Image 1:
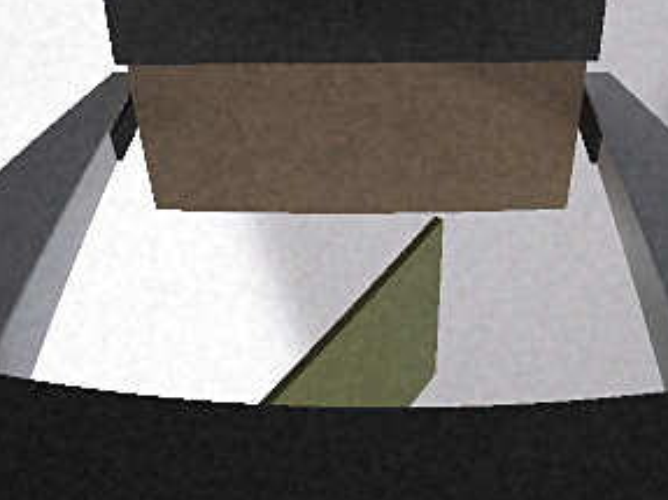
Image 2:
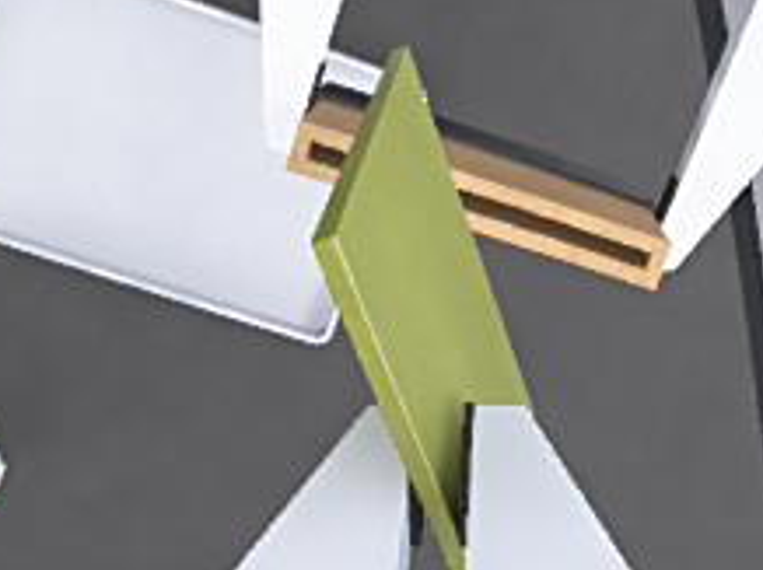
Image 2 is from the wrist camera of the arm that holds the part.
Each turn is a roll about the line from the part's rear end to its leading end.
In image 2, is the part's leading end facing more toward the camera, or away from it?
Away
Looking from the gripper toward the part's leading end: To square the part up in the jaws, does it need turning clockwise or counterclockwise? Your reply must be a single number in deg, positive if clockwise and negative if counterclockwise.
16.8
